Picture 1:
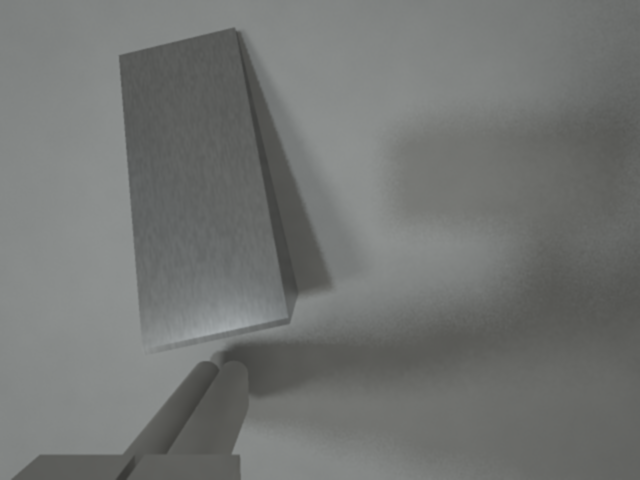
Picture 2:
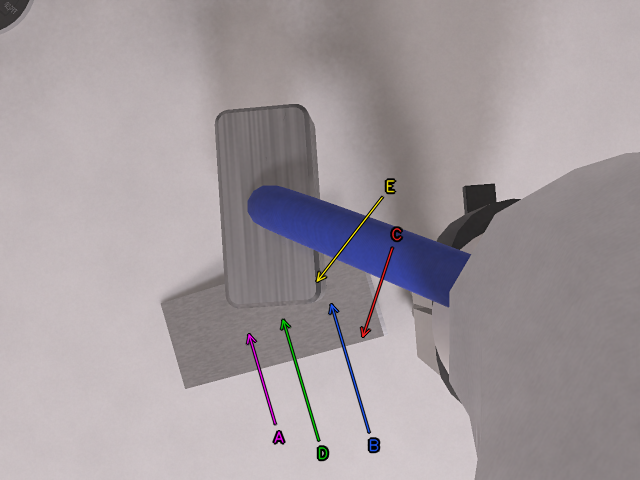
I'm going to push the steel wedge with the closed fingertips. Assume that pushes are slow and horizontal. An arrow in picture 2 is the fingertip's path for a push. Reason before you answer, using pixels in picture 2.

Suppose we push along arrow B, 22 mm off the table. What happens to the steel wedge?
Center of mass: (298, 309)
Path: (369, 432) to (331, 304)
Looking along the push, its line passes 16 mm right of the center of mass.
Pushing on the right turns it counterclockwise.
Answer: It slides, and turns counterclockwise by about 25° (seen from above).
